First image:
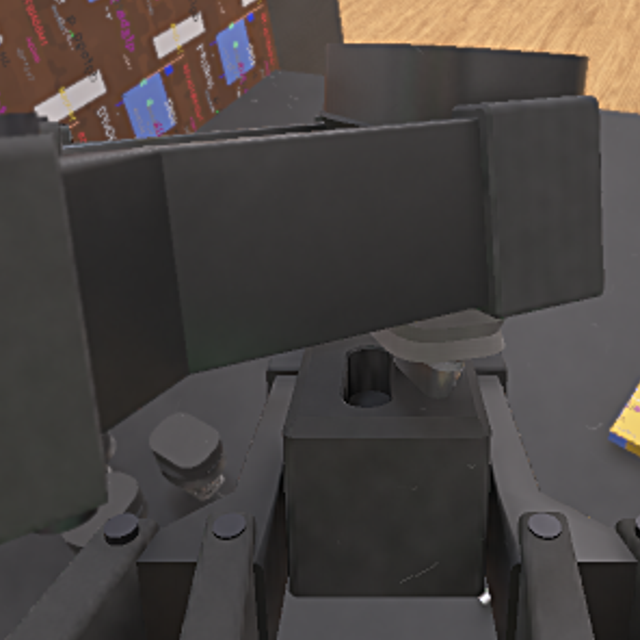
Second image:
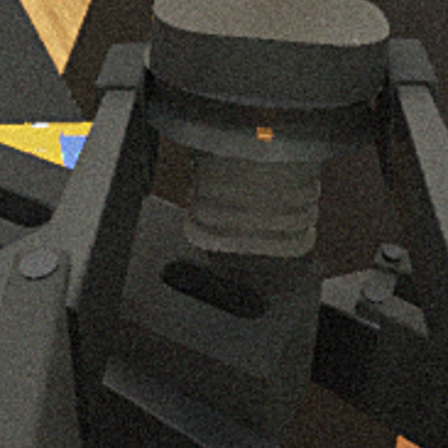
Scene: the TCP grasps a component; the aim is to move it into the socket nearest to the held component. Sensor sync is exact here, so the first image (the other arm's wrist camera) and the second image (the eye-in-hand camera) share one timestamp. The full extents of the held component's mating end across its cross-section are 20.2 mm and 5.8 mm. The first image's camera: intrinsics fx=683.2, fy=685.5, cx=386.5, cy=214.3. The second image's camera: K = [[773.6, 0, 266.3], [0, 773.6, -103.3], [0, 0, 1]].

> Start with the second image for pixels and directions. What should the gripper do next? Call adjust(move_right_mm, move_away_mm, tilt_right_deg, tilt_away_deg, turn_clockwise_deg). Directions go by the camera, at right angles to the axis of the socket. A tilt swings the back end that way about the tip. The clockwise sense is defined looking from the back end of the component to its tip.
adjust(-5.7, -7.5, -1, -3, 24)
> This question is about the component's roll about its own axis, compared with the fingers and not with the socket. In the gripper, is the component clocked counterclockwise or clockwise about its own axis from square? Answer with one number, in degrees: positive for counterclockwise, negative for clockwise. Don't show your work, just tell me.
0
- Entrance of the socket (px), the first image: (368, 373)
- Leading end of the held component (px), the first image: (421, 378)
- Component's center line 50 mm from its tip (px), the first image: (444, 76)
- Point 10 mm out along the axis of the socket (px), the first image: (368, 319)
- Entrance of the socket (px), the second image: (214, 287)
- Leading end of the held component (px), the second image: (245, 261)
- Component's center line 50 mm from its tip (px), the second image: (269, 29)
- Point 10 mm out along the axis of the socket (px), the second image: (218, 243)
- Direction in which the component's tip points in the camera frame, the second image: [-0.10, 0.98, 0.19]
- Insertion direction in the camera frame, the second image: [-0.09, 0.96, 0.25]
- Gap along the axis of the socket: 0 mm
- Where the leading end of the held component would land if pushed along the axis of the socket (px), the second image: (245, 262)
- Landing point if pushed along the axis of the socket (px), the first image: (421, 379)
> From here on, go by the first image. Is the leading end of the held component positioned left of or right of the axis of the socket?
Right
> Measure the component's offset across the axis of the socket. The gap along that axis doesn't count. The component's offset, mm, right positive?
9 mm
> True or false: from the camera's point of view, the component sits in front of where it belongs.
True
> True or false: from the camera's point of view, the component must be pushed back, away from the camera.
True
